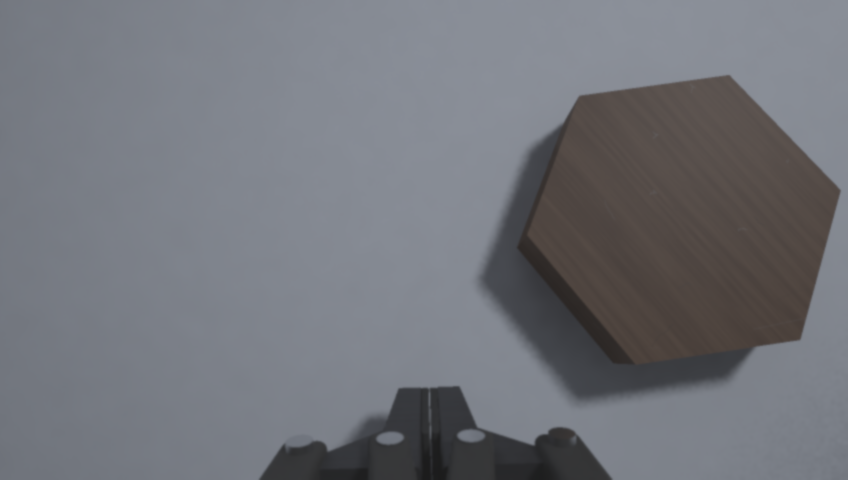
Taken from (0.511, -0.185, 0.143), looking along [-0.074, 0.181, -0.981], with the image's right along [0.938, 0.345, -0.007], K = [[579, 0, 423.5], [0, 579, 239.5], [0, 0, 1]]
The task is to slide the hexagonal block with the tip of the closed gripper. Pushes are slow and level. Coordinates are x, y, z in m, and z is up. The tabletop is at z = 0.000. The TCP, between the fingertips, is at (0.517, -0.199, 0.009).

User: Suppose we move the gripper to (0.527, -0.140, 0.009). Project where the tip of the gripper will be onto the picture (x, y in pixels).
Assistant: (556, 197)

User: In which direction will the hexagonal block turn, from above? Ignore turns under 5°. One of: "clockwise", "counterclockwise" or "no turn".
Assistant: clockwise

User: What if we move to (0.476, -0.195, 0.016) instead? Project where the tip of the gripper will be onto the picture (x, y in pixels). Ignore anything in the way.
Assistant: (257, 342)
